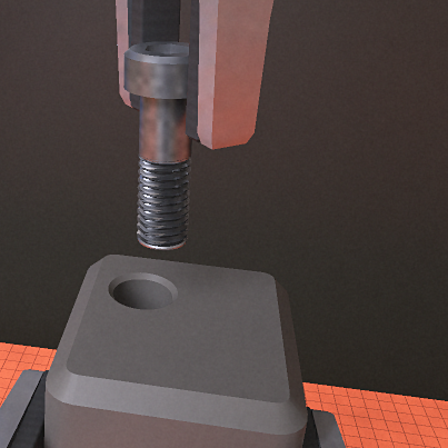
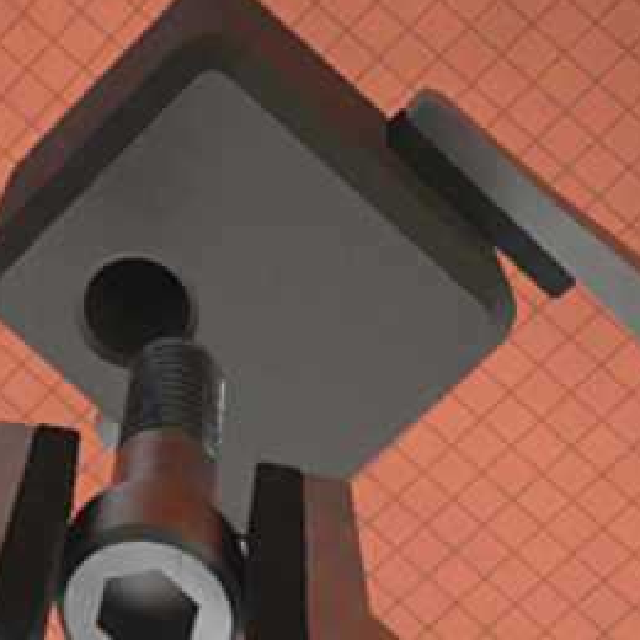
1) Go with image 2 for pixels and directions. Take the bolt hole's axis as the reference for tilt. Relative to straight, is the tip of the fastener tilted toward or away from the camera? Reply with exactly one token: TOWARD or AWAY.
TOWARD
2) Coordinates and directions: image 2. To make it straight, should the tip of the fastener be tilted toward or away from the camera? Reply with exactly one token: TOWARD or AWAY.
AWAY
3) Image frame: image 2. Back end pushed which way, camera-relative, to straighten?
Toward the camera.
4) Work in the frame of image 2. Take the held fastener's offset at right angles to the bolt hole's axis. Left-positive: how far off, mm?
-3.1 mm
